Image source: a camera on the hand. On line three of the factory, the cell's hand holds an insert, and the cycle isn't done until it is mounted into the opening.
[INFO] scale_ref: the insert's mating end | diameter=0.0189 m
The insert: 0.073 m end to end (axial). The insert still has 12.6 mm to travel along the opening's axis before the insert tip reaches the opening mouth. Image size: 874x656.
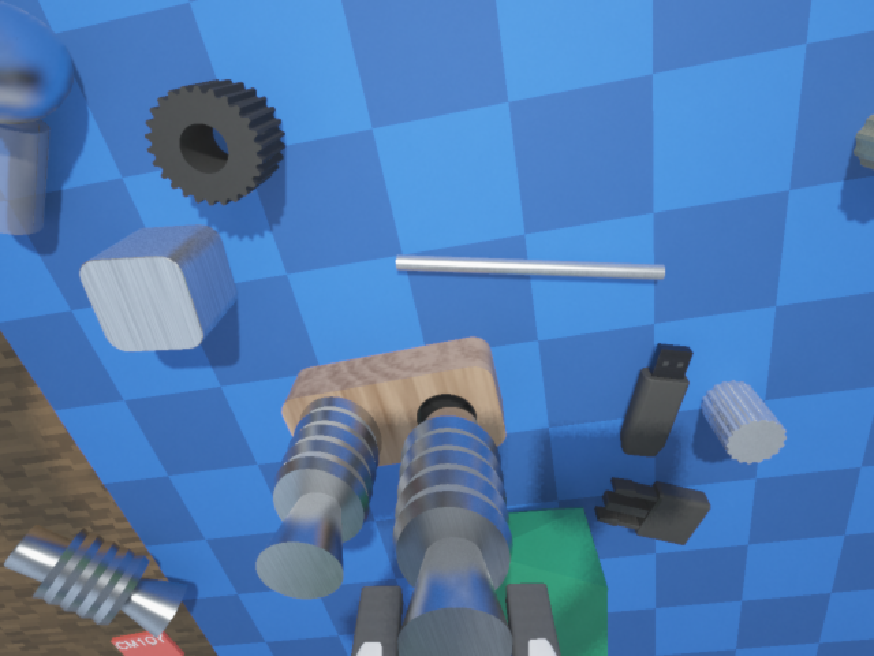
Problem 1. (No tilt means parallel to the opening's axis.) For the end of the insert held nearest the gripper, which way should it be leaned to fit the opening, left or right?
left
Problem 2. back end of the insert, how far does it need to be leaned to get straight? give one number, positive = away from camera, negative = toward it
+3°
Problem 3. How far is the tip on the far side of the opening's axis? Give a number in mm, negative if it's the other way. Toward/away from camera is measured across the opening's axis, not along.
-5.7
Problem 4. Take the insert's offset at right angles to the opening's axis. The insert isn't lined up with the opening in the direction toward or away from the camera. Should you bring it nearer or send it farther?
Farther
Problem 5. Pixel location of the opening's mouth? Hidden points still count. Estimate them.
(446, 418)
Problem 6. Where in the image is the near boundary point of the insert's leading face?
(451, 407)
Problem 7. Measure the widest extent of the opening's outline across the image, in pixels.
55 px
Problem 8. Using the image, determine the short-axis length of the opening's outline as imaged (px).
43 px
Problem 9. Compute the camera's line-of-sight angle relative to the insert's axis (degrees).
37°
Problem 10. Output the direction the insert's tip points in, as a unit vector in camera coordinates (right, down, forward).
[-0.01, -0.42, 0.91]
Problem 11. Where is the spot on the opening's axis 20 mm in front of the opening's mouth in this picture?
(444, 457)
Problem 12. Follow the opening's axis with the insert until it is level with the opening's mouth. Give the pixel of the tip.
(451, 405)
